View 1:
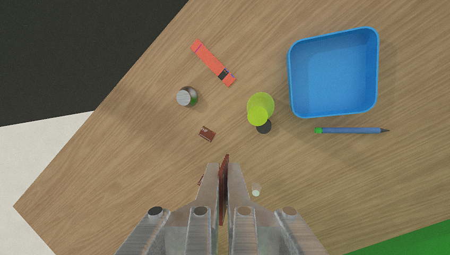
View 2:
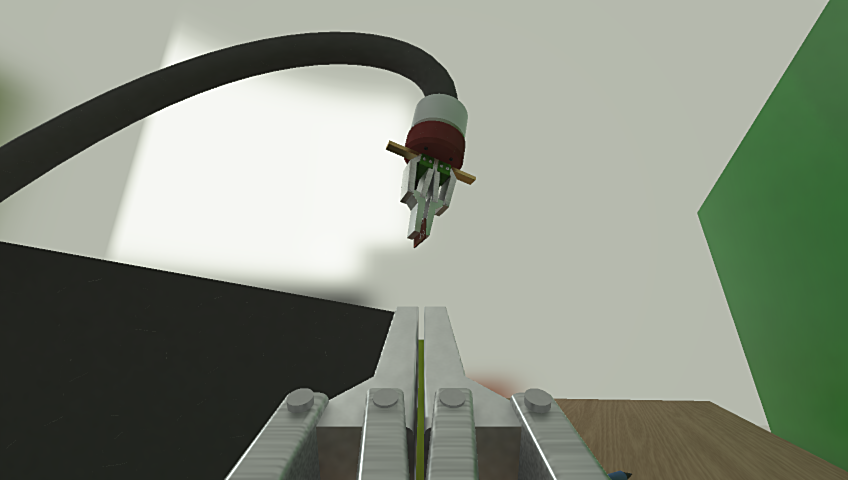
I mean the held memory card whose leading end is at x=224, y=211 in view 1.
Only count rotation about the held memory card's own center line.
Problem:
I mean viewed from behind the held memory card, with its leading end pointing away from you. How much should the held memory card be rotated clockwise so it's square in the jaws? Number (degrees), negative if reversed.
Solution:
-9
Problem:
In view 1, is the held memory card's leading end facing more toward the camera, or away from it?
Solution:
away
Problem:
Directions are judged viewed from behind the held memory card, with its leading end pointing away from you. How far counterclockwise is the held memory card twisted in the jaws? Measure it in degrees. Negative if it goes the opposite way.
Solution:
-9
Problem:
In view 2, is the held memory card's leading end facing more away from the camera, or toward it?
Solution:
toward
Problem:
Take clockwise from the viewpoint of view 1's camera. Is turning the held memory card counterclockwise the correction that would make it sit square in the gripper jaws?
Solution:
yes
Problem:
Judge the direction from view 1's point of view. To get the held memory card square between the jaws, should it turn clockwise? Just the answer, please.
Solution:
no
